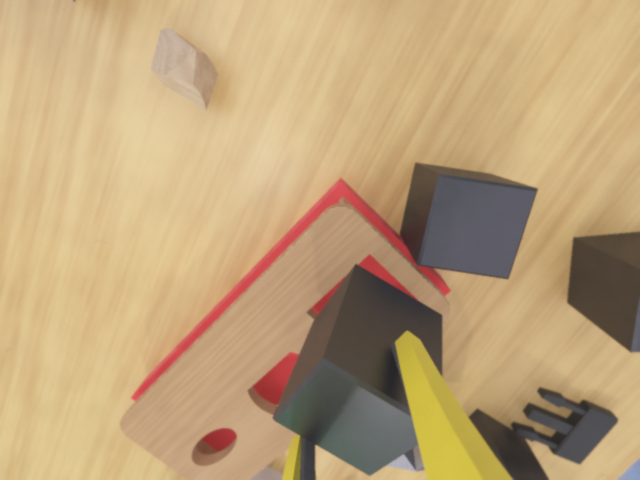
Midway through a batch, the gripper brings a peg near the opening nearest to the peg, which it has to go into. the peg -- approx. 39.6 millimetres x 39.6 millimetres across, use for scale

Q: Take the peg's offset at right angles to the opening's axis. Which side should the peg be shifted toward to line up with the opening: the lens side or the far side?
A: the far side

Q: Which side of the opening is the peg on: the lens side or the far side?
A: the lens side

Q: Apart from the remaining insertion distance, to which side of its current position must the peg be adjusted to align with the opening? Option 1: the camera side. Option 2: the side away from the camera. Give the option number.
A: 2

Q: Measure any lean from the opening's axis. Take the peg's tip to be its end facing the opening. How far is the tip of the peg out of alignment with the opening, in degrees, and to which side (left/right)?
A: 15 degrees, right

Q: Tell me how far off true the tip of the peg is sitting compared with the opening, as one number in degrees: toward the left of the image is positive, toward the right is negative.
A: -15°

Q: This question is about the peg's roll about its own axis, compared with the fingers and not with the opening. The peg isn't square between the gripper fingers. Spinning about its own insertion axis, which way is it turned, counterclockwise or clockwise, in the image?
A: counterclockwise

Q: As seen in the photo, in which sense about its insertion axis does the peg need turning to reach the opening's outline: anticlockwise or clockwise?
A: clockwise

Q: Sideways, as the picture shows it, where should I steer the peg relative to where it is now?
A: Further left

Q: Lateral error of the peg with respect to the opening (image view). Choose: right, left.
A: Right

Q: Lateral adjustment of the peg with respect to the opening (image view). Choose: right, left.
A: Left

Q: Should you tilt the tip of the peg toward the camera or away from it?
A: away
